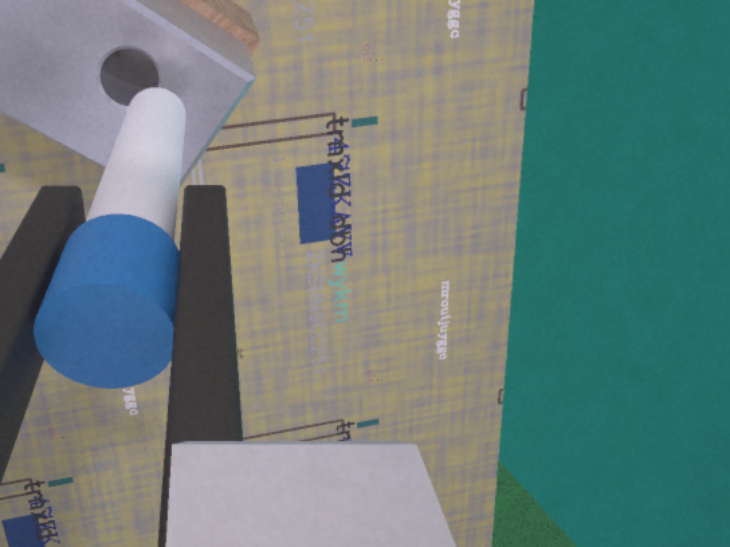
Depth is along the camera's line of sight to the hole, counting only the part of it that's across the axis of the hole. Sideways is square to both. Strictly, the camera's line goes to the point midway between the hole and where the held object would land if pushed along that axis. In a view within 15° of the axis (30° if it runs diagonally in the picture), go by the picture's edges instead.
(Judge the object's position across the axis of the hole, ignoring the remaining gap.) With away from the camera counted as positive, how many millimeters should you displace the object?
-1.4 mm
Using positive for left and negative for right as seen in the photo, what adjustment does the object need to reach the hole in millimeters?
+8.3 mm
